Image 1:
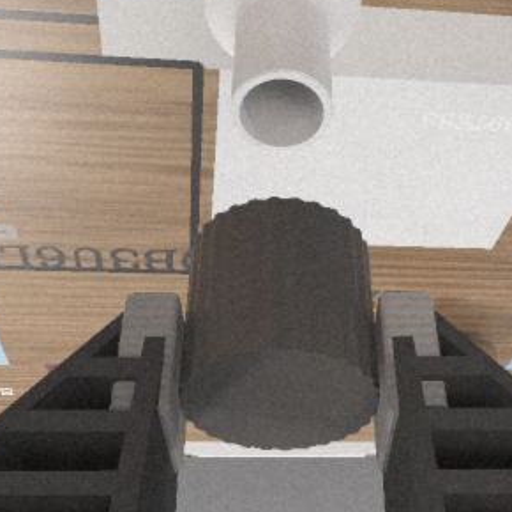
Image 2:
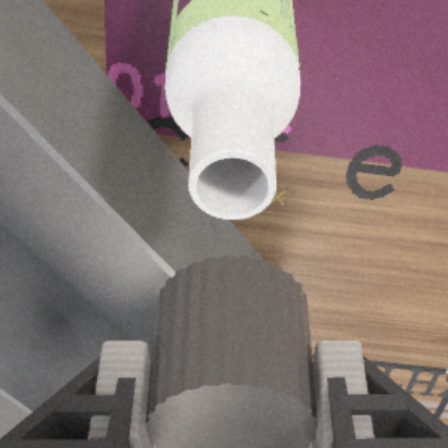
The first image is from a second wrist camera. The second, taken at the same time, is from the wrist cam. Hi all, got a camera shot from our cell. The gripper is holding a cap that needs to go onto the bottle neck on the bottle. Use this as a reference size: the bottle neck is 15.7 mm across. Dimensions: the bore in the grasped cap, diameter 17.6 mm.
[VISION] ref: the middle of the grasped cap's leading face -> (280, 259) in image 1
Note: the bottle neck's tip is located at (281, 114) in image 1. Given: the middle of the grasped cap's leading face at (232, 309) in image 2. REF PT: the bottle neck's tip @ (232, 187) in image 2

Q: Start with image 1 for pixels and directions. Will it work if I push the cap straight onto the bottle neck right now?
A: Yes. It's lined up and straight, so guide it straight on.
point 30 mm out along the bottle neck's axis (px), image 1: (280, 267)
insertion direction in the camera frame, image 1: [0.00, -0.80, 0.60]
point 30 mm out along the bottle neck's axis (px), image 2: (231, 318)
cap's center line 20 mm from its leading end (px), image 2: (231, 422)
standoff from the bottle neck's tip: 28 mm
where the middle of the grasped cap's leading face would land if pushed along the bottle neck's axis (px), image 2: (232, 186)
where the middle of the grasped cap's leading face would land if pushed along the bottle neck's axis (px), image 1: (281, 116)
